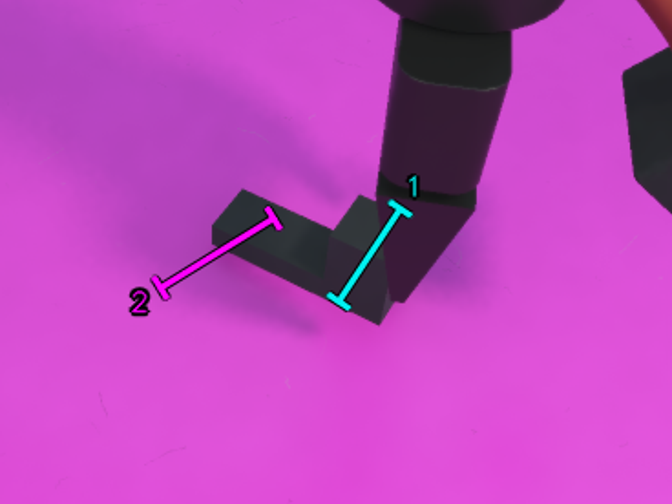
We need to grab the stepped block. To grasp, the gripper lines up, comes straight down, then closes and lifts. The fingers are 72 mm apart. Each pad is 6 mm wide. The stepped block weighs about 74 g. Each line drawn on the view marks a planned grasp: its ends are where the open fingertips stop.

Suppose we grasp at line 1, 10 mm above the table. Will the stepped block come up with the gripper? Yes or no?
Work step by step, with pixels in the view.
Open fingertips: (338, 301) and (400, 208)
Way in: clear.
The fingers overlap it by 40 mm from their tips.
Width at the pads: 31 mm
Once gripped, the pads press on it about 10° from head-on.
Weight: about 74 g
Center of mass: (333, 252), 14 mm horizontally from the middle of where it's gripped
The pads can hold that.
Answer: Yes
